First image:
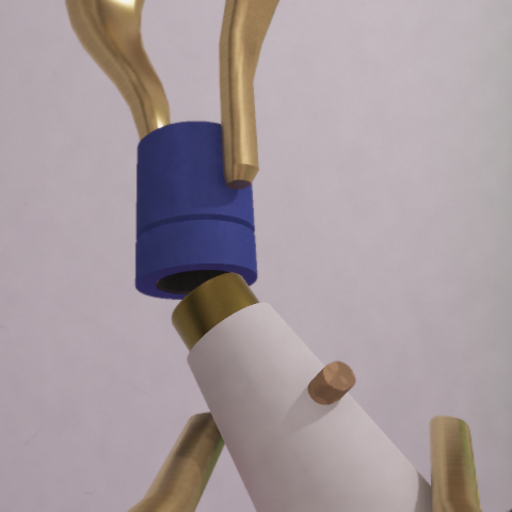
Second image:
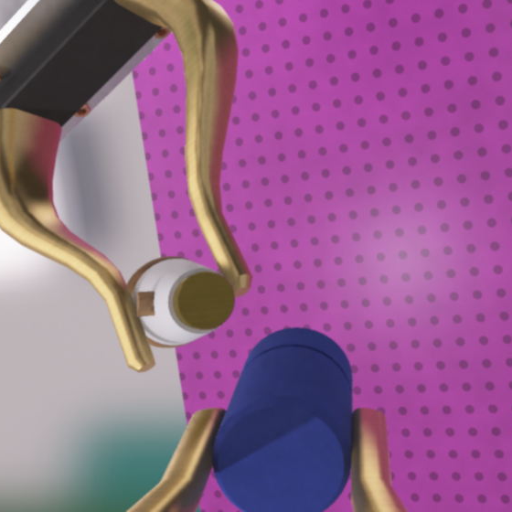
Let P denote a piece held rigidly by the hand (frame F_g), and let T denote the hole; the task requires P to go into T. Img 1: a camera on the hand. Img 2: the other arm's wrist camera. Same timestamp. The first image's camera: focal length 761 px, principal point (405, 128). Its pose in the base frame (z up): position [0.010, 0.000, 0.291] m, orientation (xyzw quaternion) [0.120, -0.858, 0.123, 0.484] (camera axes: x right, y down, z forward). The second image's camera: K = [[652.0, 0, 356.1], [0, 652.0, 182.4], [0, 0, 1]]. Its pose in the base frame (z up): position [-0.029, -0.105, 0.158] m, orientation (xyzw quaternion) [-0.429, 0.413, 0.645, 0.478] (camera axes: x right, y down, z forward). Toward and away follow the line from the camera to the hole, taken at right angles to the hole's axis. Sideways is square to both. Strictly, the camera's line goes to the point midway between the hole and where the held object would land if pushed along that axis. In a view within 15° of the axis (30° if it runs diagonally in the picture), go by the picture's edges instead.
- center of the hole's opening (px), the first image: (197, 282)
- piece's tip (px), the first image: (206, 297)
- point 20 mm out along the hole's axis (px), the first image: (200, 419)
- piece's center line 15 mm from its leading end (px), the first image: (270, 395)
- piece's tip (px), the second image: (206, 300)
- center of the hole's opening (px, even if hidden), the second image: (297, 379)
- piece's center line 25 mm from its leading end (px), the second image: (186, 301)
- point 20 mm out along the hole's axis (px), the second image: (306, 332)
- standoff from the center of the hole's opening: 8.1 mm
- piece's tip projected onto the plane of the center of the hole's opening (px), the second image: (195, 317)
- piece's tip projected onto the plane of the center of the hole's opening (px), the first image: (204, 237)

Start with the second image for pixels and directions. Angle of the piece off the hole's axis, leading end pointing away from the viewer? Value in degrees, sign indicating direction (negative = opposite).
-26

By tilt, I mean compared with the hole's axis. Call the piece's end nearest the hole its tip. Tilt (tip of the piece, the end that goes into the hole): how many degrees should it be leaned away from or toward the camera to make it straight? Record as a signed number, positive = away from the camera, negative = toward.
26°

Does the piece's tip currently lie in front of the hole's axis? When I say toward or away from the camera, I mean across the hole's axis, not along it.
yes

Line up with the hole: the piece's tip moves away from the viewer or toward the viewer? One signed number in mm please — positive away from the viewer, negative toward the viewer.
+3.8

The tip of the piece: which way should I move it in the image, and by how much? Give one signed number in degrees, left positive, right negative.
13°

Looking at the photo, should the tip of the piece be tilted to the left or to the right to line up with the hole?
To the left.

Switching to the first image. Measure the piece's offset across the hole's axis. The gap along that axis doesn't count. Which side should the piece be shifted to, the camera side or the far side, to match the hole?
The far side, 19.7 mm.

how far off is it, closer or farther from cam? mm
closer, 19.7 mm
